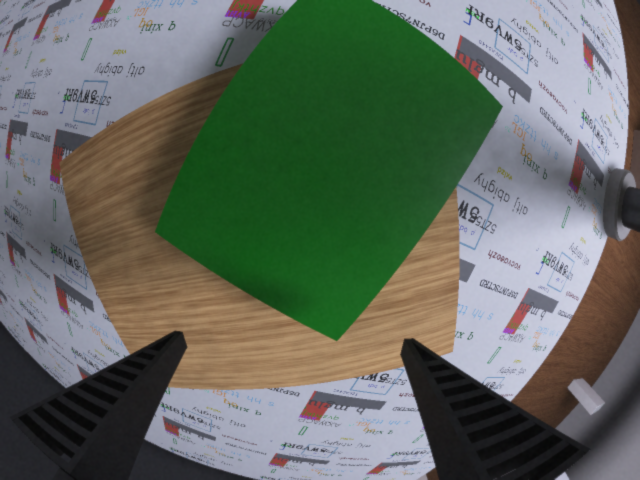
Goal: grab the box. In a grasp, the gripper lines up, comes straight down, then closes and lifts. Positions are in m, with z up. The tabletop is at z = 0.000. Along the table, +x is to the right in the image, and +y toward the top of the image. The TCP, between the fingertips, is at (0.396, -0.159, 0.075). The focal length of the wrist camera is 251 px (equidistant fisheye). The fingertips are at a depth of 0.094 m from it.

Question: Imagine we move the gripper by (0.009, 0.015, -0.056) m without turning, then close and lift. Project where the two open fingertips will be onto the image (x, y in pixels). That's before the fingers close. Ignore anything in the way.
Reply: (233, 261) and (391, 263)

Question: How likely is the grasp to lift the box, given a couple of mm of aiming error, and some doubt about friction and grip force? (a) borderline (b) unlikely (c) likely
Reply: b
